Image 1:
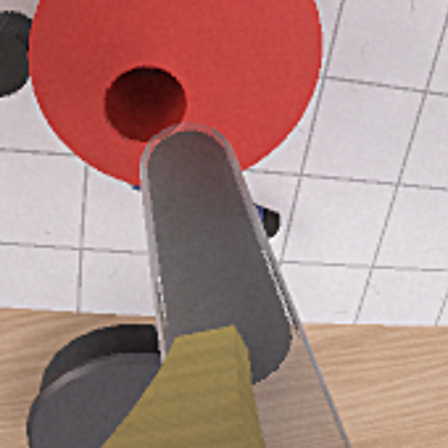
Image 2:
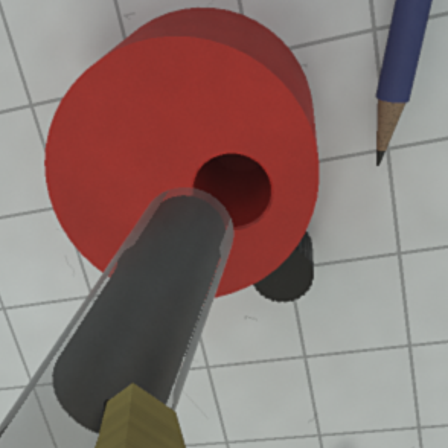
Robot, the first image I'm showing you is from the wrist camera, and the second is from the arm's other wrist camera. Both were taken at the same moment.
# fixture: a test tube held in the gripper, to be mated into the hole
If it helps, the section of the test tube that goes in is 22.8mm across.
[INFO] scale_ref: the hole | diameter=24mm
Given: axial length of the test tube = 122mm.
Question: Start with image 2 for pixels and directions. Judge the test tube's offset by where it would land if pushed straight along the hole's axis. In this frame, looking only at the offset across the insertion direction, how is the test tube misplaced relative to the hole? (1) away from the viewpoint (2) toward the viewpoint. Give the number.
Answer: 2
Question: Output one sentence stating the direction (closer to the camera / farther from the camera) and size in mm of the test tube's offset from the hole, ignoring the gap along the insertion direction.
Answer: The test tube is 5.4 mm closer to the camera.
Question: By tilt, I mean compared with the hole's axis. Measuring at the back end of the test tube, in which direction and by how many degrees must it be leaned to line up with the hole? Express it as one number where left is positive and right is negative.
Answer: -3.8°
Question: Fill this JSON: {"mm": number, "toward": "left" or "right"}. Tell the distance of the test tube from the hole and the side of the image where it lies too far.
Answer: {"mm": 8.8, "toward": "left"}
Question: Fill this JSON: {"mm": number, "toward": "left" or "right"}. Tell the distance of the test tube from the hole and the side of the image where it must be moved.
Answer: {"mm": 8.8, "toward": "right"}
